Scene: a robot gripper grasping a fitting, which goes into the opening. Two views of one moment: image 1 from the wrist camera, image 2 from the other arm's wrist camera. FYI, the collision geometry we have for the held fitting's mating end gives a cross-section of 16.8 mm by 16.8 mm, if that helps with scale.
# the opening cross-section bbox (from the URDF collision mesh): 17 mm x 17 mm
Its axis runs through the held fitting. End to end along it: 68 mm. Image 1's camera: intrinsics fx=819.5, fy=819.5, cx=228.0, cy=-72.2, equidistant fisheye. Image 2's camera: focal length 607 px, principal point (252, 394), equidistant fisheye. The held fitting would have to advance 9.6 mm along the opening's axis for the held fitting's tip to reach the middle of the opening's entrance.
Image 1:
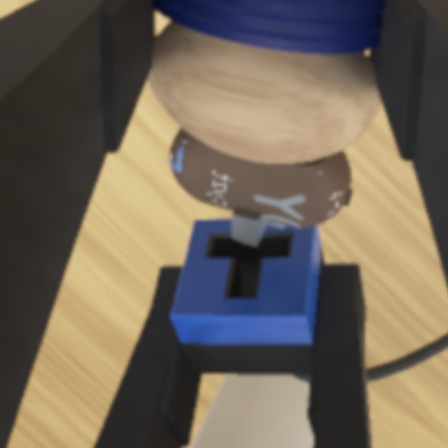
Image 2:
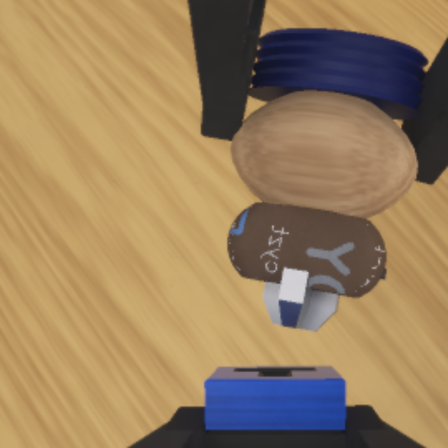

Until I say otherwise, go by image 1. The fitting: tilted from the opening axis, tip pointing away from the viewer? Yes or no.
Yes
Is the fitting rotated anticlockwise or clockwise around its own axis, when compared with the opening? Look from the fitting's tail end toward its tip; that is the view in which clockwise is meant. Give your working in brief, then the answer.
Across its tip, its midline runs from (234, 222) to (280, 233)
Matched to the opening, that would run from (233, 225) to (281, 230)
So it's rolled about 11° clockwise
Answer: Clockwise
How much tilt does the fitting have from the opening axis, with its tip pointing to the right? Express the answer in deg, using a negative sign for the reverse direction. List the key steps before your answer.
Tip at (257, 227)
50 mm back along its center line: (263, 30)
If it were straight, that would be at (207, 30)
The difference has a component of 52.9 px to the right
At about 5.95 px/mm, that's 52.9 / 5.95 = 8.9 mm
Its tail end leans asin(8.9 / 50) = 10° that way, so its tip points to the left
Answer: -10
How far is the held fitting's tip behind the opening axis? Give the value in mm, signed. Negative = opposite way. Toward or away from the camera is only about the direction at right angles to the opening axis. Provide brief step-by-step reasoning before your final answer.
Image 1: tip at (257, 227), opening at (245, 264)
Image 2: tip at (292, 327), opening at (275, 371)
Let g be the gap along the axis, d the offset away from image 1's camera, and s the offset to the right in image 1
s ≈ 4.3 mm
In image 1 it looks 6.7 mm out along the axis: 0.65 g + 0.76 d - 0.01 s = 6.7
In image 2 it looks 9.8 mm out along the axis: 0.99 g + 0.1 d + 0.03 s = 9.8
Solving: g = 9.7 mm, d = 0.6 mm
Answer: 0.6
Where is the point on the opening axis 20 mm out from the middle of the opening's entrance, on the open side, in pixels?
(228, 201)
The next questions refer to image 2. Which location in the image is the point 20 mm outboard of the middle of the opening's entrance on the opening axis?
(274, 280)
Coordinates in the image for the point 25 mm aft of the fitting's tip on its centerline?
(312, 217)
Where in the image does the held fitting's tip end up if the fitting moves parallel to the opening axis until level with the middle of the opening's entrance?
(292, 370)
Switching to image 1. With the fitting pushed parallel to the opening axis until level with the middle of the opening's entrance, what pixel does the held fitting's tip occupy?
(265, 257)
